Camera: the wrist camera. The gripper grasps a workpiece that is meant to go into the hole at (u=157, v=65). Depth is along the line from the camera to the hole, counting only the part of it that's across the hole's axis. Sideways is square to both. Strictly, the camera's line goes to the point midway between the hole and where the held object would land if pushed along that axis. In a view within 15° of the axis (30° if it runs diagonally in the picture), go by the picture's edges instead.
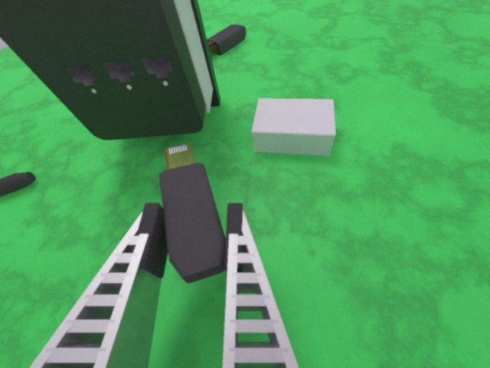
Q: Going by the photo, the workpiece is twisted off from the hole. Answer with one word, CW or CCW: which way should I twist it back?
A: CCW

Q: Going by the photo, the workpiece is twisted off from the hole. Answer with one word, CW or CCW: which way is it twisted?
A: CW

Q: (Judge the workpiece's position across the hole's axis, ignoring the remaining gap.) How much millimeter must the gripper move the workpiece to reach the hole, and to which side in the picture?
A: 19 mm to the left

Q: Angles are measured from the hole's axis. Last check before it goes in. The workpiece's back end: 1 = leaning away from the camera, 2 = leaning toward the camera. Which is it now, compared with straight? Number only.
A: 2

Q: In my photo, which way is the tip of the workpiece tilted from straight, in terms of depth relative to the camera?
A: Away from the camera

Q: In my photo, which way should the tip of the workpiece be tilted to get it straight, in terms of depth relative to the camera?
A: Toward the camera

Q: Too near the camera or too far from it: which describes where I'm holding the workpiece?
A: Too far from it.

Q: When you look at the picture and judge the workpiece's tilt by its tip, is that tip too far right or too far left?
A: The tip is too far left.

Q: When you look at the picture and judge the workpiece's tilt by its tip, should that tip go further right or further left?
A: The tip should go further right.

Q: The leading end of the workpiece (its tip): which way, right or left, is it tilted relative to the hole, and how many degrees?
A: Left, 14°
